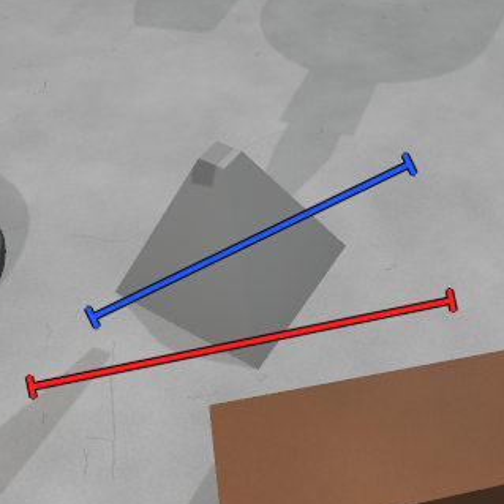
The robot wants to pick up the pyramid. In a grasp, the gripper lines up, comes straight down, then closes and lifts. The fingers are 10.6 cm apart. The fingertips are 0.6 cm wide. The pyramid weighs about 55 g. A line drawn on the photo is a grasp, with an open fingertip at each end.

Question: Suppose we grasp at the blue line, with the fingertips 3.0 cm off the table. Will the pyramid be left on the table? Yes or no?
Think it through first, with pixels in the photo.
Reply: Open fingertips: [92, 317] and [409, 164]
Way in: clear.
The fingers overlap it by 0.6 cm from their tips.
They meet a corner or a slope.
That's too steep for friction to hold.
Answer: Yes
